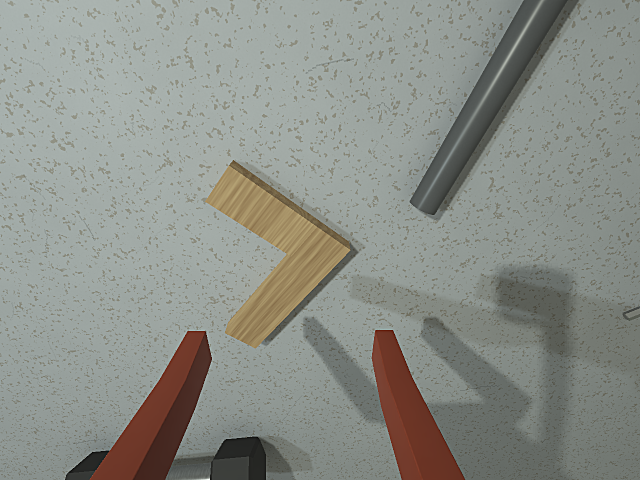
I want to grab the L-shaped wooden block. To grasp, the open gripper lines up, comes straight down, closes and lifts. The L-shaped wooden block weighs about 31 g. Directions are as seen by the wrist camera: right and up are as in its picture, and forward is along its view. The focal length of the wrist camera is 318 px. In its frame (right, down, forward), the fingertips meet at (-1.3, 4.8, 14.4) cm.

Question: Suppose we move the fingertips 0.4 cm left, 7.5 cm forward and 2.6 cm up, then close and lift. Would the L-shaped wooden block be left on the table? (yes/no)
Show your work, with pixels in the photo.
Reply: Open fingertips: (242, 272) and (349, 271)
Their height above the table: 0.2 cm
Way in: clear.
The fingers overlap it by 0.9 cm from their tips.
Width at the pads: 4.1 cm
Once gripped, the pads press on it head-on.
Weight: about 31 g
Center of mass: (277, 263), 1.6 cm horizontally from the middle of where it's gripped
The pads can hold that.
Answer: no

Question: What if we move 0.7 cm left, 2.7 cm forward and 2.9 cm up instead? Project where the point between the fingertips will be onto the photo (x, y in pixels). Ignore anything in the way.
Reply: (282, 273)

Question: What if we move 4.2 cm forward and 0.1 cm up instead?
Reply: (297, 319)
